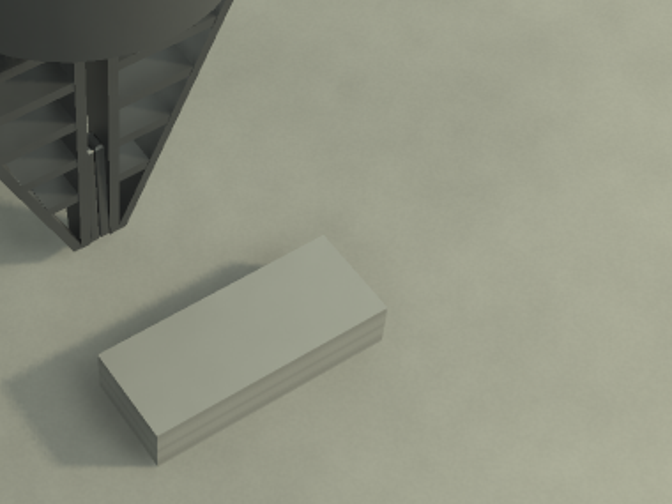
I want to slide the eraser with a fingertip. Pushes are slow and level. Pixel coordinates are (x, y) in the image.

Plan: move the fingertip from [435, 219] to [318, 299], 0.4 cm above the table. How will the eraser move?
It slides along with almost no turn.
